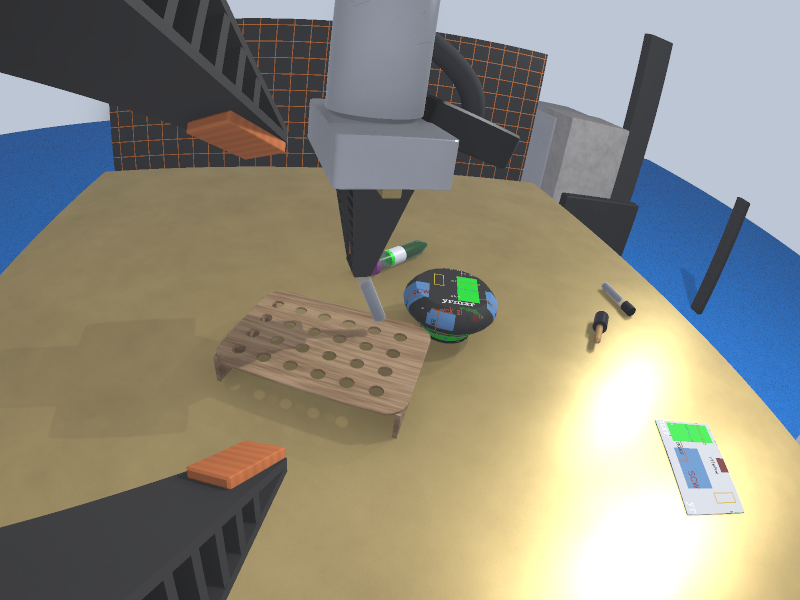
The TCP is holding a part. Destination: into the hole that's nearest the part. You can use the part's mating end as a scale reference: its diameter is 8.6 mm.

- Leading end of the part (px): (380, 318)
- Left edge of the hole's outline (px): (367, 329)
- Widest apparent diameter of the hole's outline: 13 px
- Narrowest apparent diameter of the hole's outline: 8 px
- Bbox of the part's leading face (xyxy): [374, 315, 385, 322]
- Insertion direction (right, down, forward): [-0.12, 0.83, 0.54]
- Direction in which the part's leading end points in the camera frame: [0.29, 0.79, 0.54]
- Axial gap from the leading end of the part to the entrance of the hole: 11 mm
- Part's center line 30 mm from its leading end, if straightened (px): (384, 281)
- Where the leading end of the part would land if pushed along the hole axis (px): (378, 331)

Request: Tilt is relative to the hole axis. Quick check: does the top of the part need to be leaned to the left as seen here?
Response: No.

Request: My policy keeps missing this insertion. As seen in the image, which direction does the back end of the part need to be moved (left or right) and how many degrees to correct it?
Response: Right, 24 degrees

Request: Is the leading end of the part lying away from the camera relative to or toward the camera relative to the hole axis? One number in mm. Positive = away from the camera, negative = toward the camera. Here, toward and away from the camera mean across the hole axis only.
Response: -1
